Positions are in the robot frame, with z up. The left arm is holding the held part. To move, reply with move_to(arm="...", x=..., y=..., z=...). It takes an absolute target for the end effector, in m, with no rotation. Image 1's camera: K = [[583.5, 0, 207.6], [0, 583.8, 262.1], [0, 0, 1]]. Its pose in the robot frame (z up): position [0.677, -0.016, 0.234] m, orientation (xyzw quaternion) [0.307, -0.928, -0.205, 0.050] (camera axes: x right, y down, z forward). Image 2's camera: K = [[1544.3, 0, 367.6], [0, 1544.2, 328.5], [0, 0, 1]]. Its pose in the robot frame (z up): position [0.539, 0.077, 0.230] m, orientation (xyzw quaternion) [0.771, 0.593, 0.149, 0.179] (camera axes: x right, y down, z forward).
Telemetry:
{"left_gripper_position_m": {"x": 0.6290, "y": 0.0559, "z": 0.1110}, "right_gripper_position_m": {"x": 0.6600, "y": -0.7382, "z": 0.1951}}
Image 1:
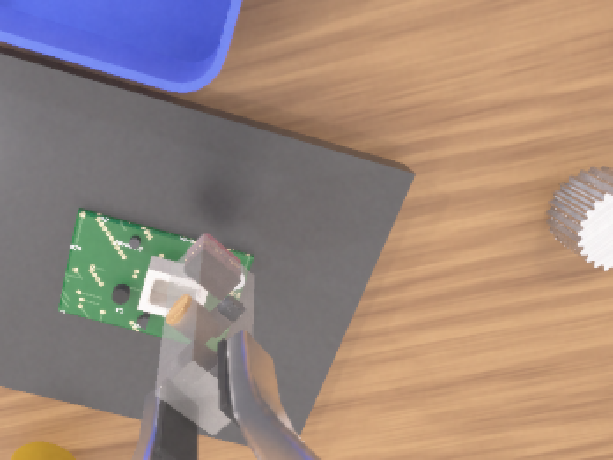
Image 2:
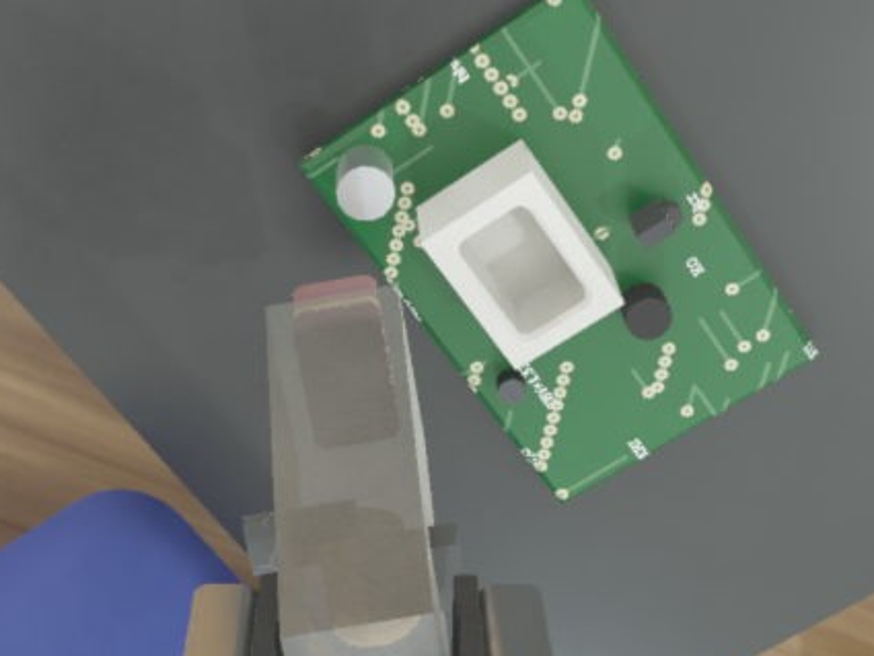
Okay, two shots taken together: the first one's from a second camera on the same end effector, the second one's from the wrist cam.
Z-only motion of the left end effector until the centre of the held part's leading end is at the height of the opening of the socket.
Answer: move_to(arm="left", x=0.6290, y=0.0559, z=0.1045)
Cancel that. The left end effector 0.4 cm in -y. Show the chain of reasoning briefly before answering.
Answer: Now at {"x": 0.6290, "y": 0.0559, "z": 0.1110}
Move by {"x": 0.0000, "y": -0.0040, "z": 0.0000}
x: 0.6290 + 0.0000 = 0.6290
y: 0.0559 - 0.0040 = 0.0519
z: 0.1110 + 0.0000 = 0.1110
Final answer: move_to(arm="left", x=0.6290, y=0.0519, z=0.1110)
